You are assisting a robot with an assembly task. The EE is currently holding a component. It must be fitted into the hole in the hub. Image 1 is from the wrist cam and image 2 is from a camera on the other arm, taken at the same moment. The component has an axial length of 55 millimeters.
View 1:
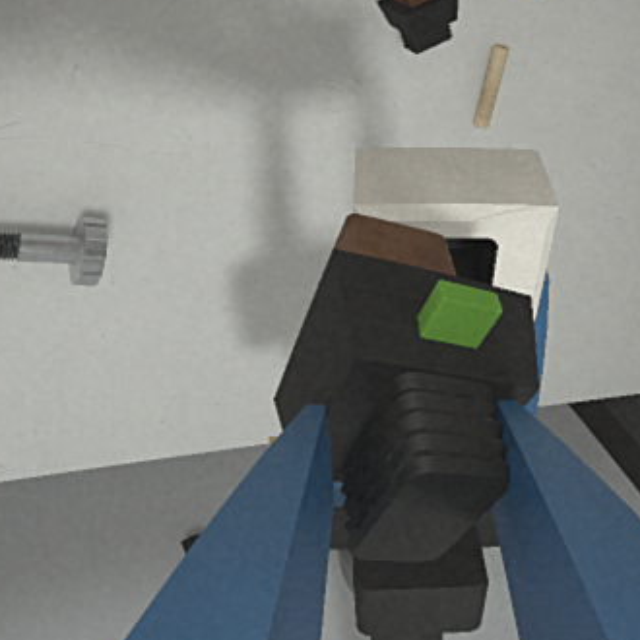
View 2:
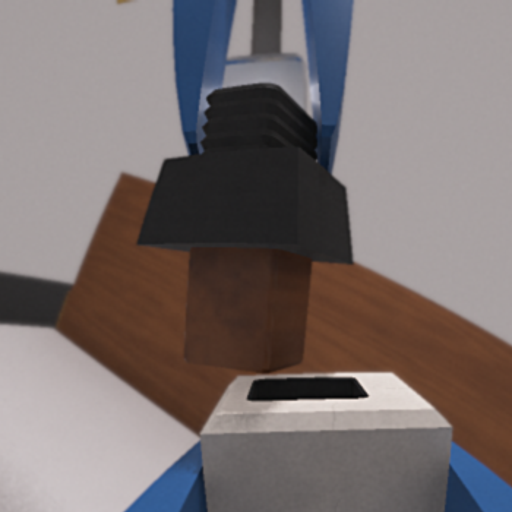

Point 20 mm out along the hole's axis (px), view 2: (304, 283)
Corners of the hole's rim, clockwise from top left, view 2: (256, 379), (352, 376), (368, 398), (248, 401)
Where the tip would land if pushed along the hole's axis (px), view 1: (379, 247)
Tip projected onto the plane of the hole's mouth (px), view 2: (246, 381)
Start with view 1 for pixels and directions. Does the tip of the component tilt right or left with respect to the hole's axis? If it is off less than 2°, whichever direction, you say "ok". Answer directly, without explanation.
Left
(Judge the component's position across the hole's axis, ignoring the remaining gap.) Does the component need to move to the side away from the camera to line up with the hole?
Yes
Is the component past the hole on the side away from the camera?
No
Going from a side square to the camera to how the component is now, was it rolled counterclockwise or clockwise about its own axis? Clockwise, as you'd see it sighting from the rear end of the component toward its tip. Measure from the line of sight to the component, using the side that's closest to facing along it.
Clockwise
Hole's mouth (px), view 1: (441, 279)
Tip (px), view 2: (245, 362)
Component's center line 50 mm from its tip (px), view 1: (421, 490)
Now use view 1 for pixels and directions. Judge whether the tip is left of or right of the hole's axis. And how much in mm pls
Left, 11.8 mm
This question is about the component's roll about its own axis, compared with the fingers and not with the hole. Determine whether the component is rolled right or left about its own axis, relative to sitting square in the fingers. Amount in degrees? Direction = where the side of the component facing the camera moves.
Right, 23°
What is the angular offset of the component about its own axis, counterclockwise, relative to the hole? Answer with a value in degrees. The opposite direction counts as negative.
-23
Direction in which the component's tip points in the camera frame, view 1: [-0.13, -0.82, 0.55]
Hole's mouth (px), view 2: (306, 387)
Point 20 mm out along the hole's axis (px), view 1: (448, 351)
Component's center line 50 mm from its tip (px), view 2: (265, 129)
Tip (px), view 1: (379, 260)
